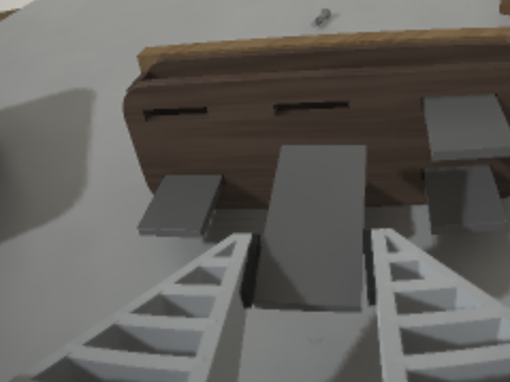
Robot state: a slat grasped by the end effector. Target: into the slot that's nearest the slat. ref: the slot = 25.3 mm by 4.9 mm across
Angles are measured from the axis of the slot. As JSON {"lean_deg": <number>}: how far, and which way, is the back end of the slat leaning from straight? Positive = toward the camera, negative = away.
{"lean_deg": -11}
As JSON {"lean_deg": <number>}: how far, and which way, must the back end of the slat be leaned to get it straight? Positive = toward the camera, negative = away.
{"lean_deg": 11}
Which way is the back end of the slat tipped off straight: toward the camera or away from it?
The back end is tipped away from the camera.
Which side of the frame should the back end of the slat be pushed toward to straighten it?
Left
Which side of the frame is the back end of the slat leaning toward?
Right
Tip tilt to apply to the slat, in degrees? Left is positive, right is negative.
-2°
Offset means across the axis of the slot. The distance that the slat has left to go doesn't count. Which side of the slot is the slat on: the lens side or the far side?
the lens side
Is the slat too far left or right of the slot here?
right
